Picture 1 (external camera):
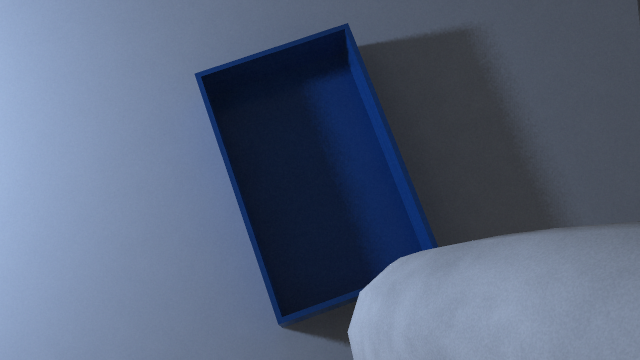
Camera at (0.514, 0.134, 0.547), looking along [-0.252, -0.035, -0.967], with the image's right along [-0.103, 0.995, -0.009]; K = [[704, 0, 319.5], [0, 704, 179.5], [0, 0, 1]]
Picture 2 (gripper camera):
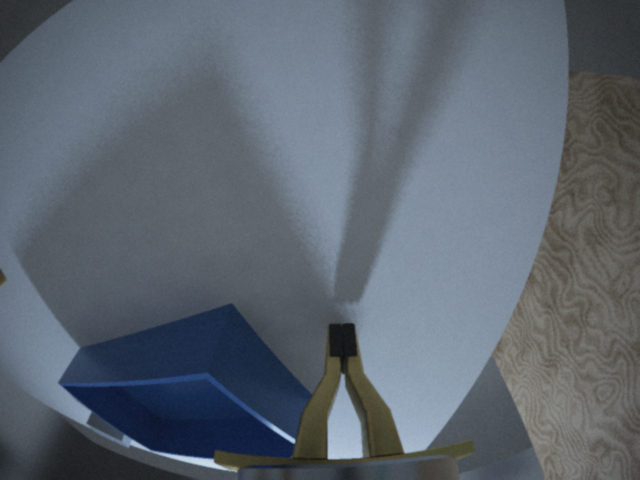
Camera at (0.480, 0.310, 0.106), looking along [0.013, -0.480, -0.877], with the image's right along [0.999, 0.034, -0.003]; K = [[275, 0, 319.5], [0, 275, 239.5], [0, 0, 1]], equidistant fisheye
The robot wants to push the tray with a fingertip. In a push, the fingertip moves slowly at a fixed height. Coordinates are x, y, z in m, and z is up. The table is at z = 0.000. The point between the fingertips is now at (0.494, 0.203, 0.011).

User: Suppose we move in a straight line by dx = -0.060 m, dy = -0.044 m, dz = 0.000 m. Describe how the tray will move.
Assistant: It slides along with almost no turn.

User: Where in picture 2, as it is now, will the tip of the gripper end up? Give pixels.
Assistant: (239, 373)

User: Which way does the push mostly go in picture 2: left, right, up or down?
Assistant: left

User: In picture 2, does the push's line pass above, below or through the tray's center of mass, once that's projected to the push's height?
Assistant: Through it
